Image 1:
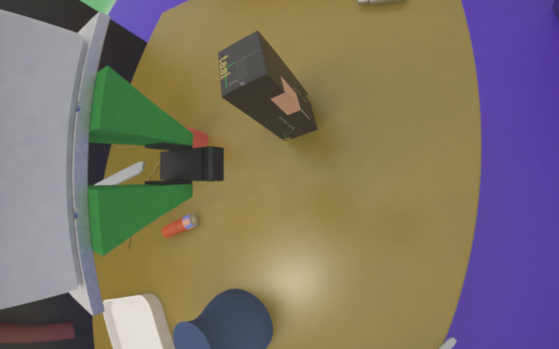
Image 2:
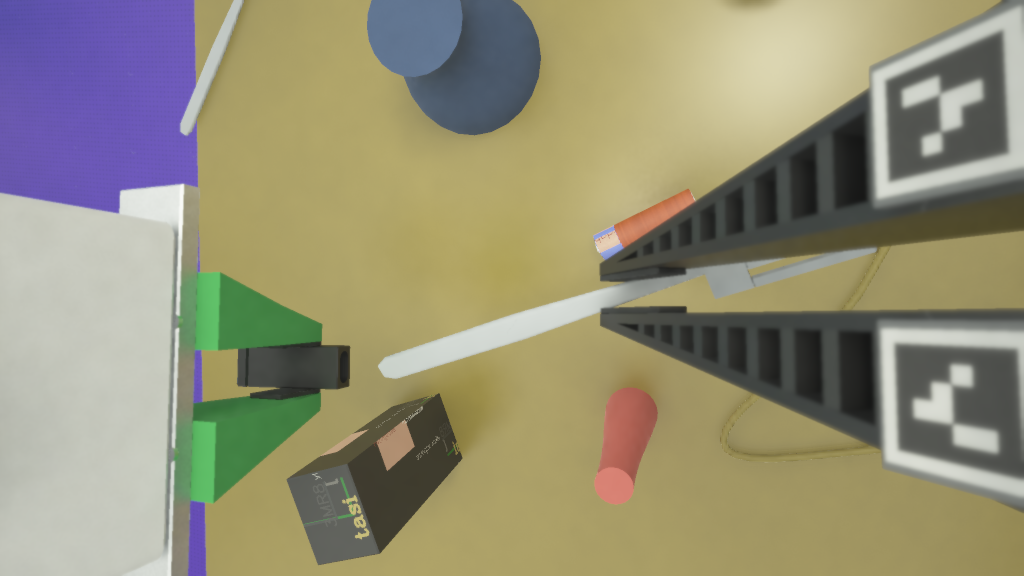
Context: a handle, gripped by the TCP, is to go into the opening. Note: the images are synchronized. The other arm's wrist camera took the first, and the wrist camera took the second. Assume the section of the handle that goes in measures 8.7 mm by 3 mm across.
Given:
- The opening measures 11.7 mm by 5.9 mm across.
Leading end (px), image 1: [143, 165]
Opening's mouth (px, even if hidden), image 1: [166, 166]
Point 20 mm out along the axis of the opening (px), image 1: [149, 166]
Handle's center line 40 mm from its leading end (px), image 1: [107, 183]
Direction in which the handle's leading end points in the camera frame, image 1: [0.93, -0.28, -0.24]
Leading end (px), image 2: [382, 370]
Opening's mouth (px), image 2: [344, 367]
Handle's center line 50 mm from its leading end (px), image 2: [502, 332]
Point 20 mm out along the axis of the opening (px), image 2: [395, 368]
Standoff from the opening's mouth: 18 mm
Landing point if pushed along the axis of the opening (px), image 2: [336, 369]
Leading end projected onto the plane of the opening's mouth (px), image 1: [158, 165]
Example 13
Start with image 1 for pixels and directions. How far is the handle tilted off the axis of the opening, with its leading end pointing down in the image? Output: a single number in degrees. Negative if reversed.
-15
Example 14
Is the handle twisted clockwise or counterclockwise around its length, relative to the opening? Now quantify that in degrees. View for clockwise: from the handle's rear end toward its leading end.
Counterclockwise, 27°
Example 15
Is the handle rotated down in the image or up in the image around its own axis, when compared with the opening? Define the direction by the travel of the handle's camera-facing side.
Up
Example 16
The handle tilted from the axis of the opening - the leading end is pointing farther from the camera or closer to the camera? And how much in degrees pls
Farther, 17°
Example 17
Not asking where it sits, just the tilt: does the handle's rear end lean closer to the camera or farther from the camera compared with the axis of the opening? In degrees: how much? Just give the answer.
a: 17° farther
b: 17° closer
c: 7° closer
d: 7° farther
b
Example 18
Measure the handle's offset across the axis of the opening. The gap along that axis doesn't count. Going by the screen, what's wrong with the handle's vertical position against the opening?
It's high
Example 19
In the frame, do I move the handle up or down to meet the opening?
down
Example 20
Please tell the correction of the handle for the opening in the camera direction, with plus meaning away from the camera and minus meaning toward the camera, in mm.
+5 mm
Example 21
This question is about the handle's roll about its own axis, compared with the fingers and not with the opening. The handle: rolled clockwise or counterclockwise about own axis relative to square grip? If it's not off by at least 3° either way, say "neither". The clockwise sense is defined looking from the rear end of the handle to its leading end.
Counterclockwise
